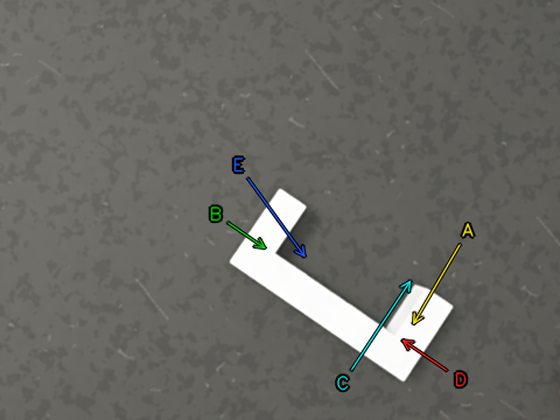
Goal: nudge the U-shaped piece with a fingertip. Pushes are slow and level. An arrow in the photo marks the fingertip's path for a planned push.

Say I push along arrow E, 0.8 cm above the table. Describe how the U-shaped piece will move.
It slides along with almost no turn.
